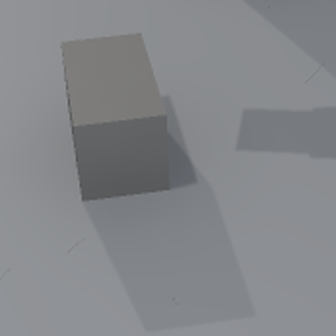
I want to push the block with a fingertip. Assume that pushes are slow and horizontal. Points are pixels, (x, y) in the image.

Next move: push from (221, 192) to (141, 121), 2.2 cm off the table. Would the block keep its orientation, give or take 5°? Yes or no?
Yes
